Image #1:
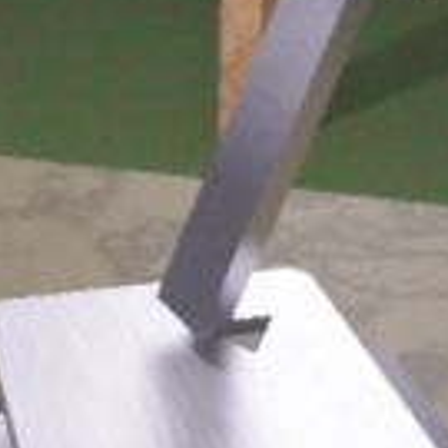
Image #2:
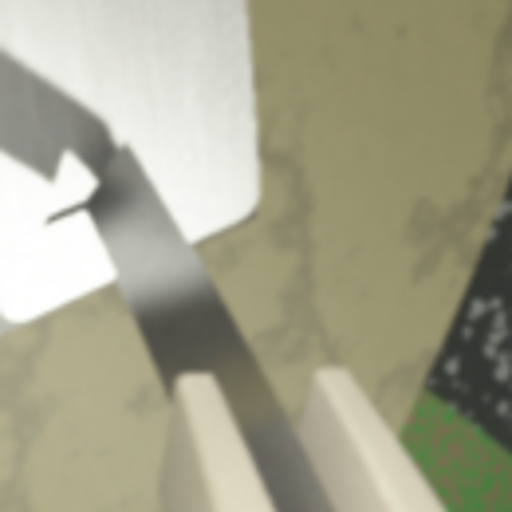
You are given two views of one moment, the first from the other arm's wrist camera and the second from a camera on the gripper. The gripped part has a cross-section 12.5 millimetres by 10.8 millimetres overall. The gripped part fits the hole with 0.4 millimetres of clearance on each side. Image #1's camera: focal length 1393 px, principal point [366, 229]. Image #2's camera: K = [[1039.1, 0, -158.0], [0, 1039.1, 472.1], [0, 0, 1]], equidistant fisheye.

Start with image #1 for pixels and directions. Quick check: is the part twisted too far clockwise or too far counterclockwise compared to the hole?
clockwise
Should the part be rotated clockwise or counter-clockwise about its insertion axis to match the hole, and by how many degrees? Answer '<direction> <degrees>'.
counter-clockwise 11.3
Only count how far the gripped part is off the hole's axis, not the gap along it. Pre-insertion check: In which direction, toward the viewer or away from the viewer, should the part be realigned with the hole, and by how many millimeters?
Away from the viewer, 1.7 mm
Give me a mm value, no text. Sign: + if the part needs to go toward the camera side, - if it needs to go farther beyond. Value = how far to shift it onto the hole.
-1.7
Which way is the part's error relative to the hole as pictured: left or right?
Left
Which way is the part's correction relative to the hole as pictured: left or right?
Right
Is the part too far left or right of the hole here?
left
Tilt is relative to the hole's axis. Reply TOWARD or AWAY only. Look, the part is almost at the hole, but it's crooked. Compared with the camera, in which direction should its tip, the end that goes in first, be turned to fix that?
AWAY
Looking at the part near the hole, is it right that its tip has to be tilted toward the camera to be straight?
No
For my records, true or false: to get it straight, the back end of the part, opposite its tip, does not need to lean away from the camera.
True
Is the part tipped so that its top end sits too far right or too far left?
right
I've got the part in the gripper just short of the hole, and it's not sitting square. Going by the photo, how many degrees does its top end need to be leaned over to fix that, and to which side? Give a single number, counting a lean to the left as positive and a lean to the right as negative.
20.3°
